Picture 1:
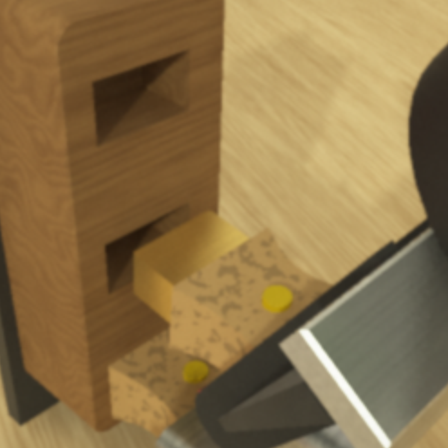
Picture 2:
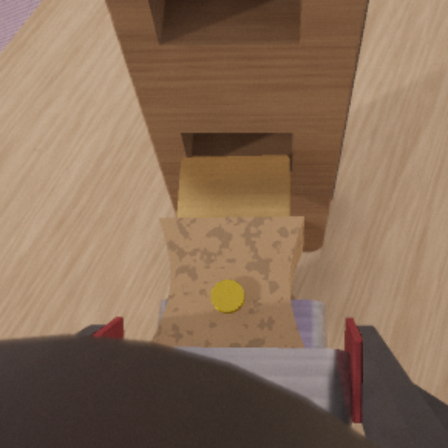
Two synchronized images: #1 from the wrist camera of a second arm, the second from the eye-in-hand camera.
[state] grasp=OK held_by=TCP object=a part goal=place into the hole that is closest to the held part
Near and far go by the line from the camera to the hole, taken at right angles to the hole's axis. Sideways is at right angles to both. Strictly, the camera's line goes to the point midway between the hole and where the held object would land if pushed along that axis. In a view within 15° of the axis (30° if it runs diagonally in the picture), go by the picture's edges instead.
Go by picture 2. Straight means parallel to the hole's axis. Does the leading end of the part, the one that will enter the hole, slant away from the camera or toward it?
toward
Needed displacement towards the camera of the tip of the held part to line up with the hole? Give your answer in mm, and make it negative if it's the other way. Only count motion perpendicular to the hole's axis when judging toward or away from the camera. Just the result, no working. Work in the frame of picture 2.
-4
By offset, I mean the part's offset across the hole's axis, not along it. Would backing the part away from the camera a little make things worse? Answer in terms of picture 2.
No
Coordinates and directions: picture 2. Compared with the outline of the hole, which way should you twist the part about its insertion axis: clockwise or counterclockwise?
Twist it clockwise.
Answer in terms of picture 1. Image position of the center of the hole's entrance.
(149, 247)
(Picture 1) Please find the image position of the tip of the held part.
(170, 249)
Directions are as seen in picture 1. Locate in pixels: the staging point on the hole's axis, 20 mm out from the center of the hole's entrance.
(204, 284)
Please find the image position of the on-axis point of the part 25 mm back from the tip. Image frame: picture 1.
(243, 305)
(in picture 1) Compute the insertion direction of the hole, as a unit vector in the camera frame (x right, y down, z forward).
[-0.75, -0.45, 0.49]
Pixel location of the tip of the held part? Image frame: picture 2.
(237, 169)
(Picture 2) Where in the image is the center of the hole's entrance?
(239, 152)
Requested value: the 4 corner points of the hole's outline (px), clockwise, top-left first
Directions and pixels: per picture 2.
(180, 132), (295, 132), (293, 170), (189, 170)
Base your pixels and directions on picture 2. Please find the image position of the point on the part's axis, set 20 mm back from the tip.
(235, 247)
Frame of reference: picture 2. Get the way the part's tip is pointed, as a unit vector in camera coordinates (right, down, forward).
[0.03, -0.94, 0.33]
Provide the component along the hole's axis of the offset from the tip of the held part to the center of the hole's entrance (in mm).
8 mm
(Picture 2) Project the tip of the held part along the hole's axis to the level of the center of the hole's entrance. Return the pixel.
(239, 143)
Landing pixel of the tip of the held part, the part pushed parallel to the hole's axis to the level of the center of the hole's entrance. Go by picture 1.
(149, 235)
